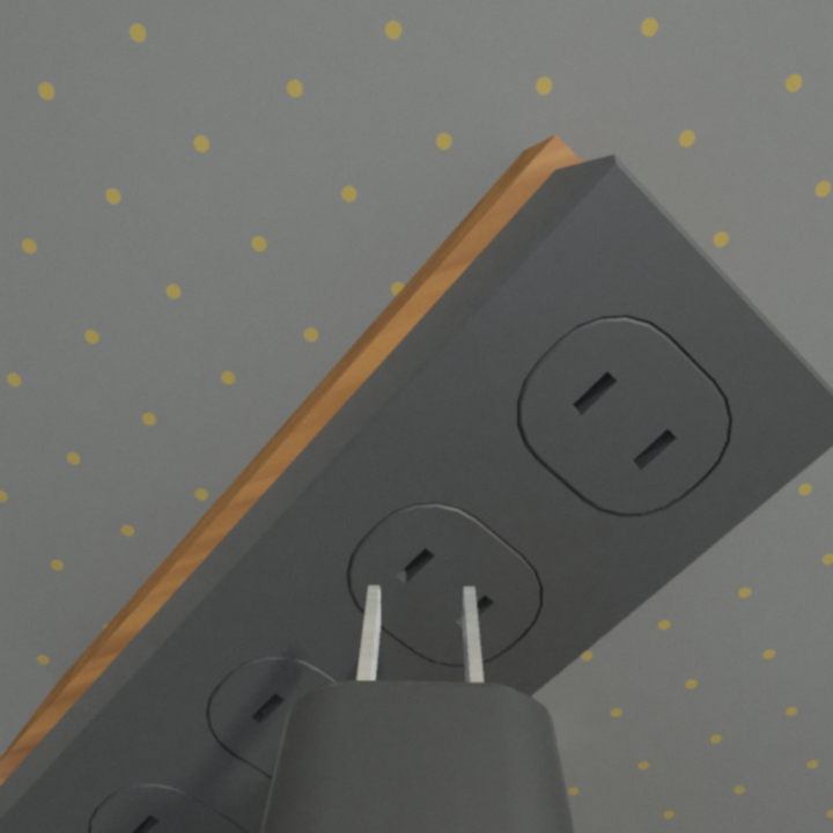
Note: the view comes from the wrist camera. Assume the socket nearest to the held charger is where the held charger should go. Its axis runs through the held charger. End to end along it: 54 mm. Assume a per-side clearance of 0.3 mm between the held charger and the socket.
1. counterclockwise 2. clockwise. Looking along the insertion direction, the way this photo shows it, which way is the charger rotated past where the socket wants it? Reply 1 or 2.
1
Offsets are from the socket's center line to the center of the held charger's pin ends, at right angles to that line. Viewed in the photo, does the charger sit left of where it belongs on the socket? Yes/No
Yes
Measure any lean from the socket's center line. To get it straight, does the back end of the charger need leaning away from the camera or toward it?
Toward the camera
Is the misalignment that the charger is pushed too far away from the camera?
No
